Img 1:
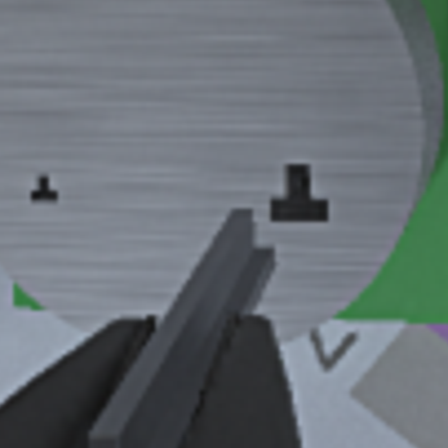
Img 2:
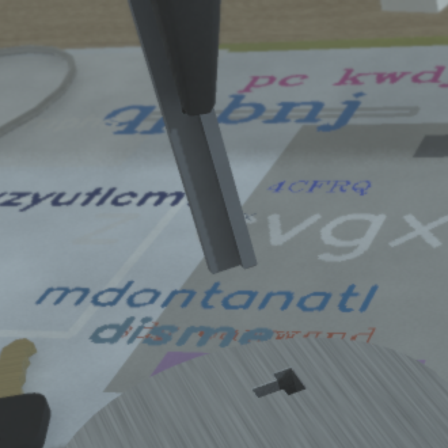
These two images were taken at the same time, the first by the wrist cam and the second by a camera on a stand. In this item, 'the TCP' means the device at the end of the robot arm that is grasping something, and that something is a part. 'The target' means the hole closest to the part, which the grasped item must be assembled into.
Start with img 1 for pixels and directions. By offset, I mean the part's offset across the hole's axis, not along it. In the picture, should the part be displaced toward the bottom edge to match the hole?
Yes

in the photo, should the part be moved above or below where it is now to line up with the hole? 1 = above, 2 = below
2

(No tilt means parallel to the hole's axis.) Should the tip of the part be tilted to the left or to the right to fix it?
The tip should be tilted to the right.

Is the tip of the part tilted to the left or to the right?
The tip is tilted to the left.
